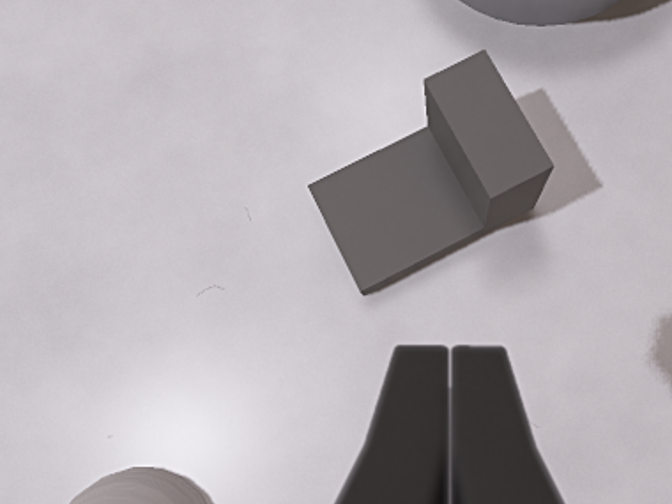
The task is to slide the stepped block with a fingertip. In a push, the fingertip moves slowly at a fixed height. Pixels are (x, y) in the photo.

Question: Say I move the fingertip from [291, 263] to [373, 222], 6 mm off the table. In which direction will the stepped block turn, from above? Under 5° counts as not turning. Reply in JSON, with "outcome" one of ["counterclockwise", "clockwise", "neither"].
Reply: {"outcome": "neither"}
